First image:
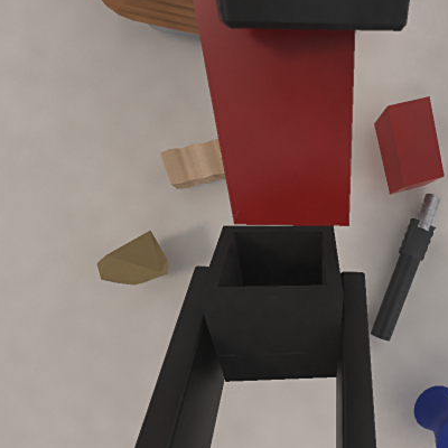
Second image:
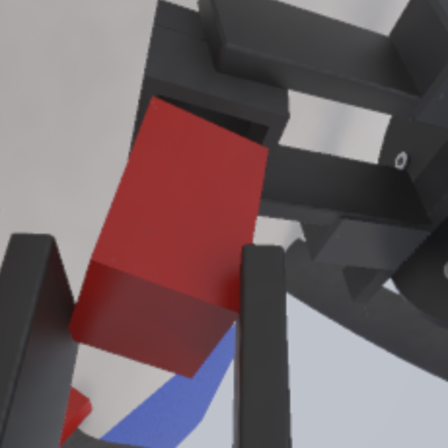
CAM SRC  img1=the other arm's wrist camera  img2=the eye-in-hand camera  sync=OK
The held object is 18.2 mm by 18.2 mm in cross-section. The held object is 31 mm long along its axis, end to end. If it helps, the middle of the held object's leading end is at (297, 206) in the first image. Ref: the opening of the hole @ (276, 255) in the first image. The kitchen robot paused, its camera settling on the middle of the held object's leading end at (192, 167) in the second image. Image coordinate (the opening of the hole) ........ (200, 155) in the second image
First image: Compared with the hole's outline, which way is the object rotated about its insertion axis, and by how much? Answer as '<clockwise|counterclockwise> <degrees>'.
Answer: clockwise 5

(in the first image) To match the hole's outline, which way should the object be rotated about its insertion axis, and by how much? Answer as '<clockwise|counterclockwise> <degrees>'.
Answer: counterclockwise 5
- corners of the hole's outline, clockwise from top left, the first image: (233, 231), (322, 231), (327, 285), (217, 286)
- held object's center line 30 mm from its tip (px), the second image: (149, 319)

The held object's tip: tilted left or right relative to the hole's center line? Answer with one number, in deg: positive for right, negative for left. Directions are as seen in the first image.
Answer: 1
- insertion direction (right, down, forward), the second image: [0.00, -0.82, 0.57]
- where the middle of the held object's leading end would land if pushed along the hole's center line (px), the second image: (195, 131)
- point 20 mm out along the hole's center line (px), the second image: (194, 240)

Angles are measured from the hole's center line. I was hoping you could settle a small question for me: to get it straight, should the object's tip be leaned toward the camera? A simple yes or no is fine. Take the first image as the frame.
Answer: No

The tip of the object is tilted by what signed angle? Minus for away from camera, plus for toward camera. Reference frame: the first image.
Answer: +7°
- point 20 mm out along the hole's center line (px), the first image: (264, 143)
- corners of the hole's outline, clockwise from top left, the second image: (157, 94), (269, 126), (236, 206), (138, 182)

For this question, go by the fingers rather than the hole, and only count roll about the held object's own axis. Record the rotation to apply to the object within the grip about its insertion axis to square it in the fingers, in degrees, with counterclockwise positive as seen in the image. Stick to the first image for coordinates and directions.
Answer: +20°
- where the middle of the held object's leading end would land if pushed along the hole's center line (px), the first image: (299, 249)

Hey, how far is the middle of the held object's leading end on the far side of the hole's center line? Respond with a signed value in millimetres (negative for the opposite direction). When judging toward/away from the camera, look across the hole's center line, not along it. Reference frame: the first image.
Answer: 2
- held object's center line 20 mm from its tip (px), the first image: (289, 67)

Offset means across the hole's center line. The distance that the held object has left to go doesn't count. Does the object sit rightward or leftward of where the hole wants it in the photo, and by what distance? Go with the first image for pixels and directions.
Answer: Rightward, 5 mm

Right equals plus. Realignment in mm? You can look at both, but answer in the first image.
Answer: -5 mm

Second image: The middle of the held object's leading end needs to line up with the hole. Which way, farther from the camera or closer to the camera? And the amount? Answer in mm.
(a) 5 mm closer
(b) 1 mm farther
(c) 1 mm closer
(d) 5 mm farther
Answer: d
